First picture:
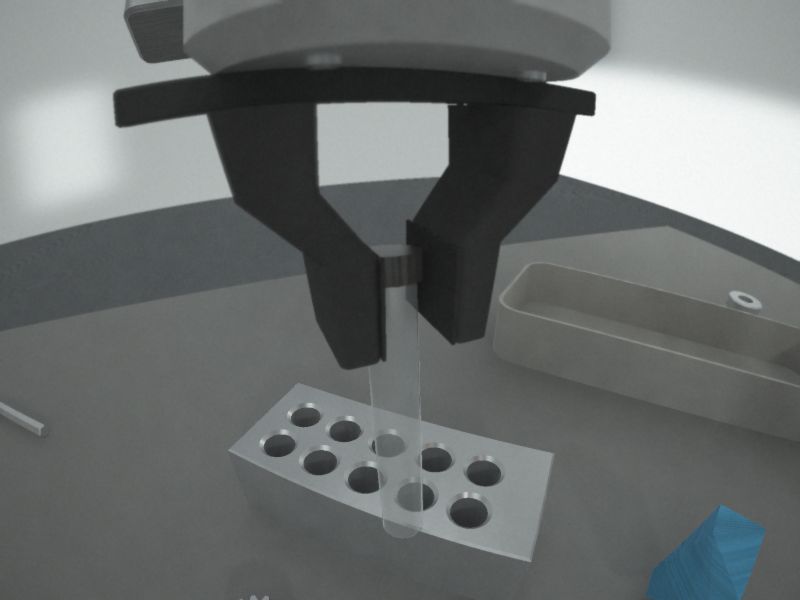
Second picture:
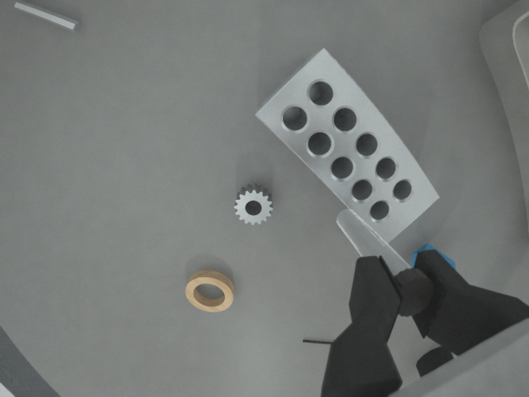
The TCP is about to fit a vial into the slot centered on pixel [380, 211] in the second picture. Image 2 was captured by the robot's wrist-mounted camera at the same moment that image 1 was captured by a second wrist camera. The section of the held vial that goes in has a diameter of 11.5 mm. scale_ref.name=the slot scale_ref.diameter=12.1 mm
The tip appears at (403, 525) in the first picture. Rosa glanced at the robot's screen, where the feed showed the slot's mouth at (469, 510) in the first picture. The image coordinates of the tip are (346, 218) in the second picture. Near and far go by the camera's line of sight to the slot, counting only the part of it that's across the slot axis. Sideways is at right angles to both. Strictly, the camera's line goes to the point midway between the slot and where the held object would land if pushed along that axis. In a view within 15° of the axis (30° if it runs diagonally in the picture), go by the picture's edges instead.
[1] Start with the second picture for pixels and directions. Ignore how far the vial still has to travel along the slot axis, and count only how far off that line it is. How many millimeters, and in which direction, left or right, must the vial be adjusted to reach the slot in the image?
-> 18 mm, right

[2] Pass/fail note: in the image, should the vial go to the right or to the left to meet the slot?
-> To the right

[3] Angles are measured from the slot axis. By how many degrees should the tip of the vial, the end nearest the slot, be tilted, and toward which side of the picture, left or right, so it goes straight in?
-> 7° to the right

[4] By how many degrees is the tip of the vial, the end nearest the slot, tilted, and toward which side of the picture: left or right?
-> 7° to the left

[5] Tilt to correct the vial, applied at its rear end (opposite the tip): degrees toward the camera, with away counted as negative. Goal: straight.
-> -7°

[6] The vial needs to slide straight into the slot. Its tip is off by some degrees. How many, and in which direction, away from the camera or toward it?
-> 7 degrees, away from the camera.
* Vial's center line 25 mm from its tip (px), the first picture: (399, 459)
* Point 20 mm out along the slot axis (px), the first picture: (477, 469)
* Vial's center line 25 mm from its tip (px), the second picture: (360, 234)
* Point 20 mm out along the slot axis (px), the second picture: (393, 228)
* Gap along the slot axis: 6 mm
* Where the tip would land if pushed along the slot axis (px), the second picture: (343, 213)
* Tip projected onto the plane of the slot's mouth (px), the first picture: (403, 535)

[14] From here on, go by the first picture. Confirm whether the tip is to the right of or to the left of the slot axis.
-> Left

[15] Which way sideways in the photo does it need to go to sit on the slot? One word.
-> right
